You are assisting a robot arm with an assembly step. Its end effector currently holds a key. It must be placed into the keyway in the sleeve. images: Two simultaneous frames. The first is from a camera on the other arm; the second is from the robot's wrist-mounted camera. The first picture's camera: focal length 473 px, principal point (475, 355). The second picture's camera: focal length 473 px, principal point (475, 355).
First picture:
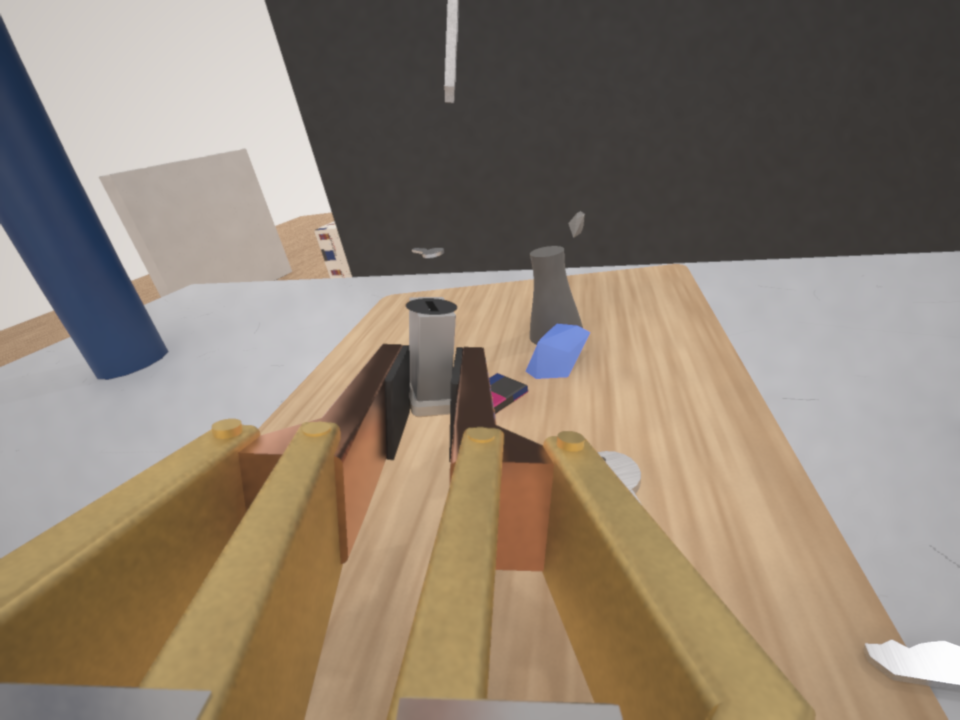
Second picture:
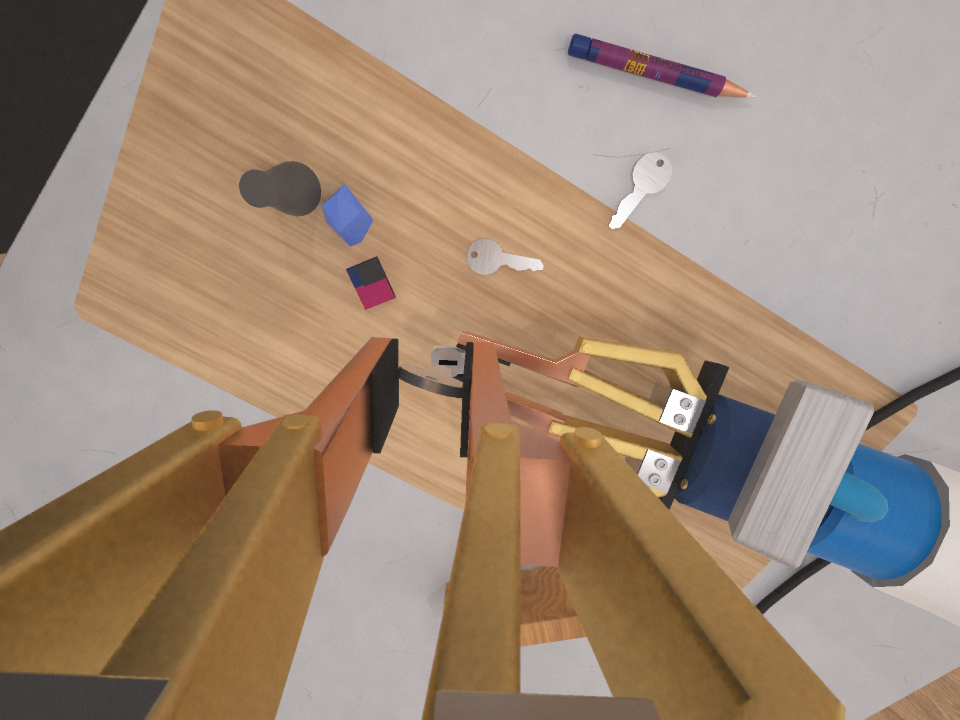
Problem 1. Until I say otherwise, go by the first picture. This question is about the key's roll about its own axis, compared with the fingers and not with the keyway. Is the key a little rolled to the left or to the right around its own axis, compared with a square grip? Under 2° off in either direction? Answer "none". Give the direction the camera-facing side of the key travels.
Left
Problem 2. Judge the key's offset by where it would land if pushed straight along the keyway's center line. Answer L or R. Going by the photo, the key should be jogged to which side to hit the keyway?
L
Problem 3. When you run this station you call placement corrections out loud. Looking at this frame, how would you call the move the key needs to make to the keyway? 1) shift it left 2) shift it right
1
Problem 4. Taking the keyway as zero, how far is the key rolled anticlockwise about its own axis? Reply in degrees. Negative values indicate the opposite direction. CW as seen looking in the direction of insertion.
-16
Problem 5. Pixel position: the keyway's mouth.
(431, 306)
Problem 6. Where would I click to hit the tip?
(449, 102)
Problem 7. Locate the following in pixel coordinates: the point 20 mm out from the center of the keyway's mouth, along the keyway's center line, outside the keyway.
(434, 234)
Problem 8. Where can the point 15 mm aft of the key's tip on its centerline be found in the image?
(452, 28)
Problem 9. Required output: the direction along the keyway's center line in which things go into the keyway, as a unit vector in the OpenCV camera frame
[-0.07, 0.91, 0.41]
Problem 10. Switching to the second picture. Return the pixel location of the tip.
(440, 368)
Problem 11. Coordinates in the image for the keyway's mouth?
(448, 362)
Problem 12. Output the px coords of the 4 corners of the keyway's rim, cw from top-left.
(438, 359), (457, 360), (457, 365), (438, 364)
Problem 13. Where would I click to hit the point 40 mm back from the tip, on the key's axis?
(430, 382)
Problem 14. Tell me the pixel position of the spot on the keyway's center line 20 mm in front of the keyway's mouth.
(445, 366)
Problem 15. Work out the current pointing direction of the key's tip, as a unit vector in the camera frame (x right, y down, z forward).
[0.00, -0.08, 1.00]
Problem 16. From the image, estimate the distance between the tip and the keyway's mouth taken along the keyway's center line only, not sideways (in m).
0.0514 m
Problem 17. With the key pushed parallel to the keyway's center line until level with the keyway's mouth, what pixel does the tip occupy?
(448, 357)
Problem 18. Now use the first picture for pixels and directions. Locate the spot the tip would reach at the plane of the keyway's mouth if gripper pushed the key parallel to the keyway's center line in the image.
(441, 305)
